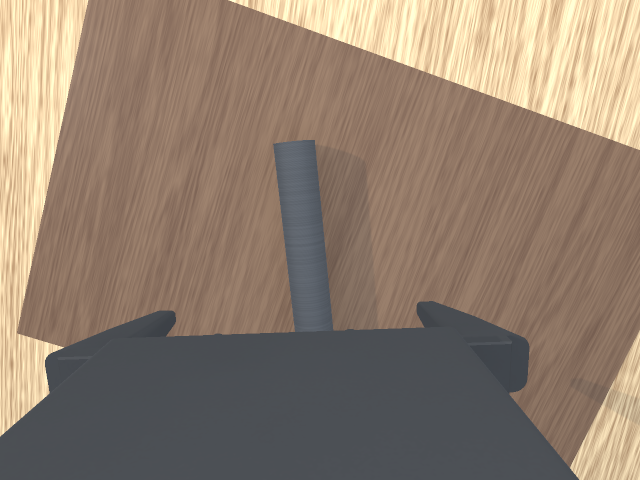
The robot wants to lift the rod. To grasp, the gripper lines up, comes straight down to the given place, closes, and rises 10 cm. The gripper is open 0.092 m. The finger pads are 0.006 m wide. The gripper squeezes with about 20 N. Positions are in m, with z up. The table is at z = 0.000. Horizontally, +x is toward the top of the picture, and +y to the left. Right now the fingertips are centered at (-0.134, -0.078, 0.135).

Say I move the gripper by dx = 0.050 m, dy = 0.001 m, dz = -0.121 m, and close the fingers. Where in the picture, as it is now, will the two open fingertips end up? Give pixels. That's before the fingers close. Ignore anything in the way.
(231, 173) and (374, 168)

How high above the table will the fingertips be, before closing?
0.015 m

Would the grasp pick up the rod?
Yes
